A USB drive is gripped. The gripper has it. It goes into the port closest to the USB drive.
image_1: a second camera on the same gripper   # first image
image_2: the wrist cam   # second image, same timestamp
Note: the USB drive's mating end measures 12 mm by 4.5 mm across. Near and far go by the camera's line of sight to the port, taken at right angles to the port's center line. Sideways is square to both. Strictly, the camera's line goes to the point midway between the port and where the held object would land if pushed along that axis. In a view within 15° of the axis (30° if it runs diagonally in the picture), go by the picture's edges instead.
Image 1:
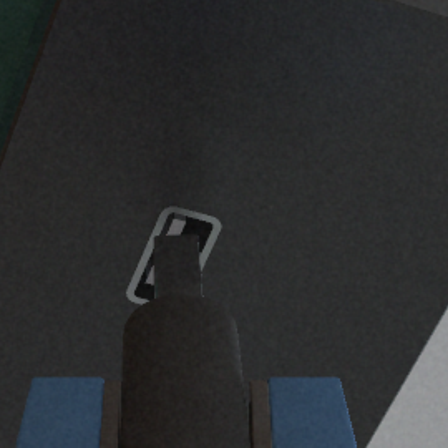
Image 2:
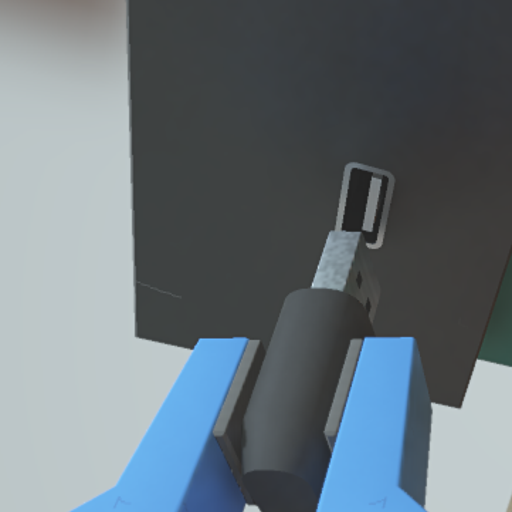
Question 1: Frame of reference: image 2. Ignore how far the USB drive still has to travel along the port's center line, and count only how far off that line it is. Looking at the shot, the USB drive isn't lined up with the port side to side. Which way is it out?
Right
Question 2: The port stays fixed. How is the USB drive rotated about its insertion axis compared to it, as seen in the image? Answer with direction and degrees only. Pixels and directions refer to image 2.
counterclockwise 19 degrees
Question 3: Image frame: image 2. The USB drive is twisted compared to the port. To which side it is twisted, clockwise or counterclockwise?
Counterclockwise
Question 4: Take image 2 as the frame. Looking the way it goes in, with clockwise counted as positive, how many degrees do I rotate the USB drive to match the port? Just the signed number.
+19
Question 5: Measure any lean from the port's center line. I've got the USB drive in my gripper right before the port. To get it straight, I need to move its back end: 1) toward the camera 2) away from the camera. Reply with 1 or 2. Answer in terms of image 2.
1
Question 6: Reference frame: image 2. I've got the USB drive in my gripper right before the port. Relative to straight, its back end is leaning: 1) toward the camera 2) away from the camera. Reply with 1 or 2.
2
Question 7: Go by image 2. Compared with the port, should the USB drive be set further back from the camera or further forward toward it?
Further forward
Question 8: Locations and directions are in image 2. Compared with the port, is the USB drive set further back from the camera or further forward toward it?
Further back
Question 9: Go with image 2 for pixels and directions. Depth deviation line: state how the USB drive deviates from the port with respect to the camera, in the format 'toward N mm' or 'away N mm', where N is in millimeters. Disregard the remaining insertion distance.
away 3.6 mm
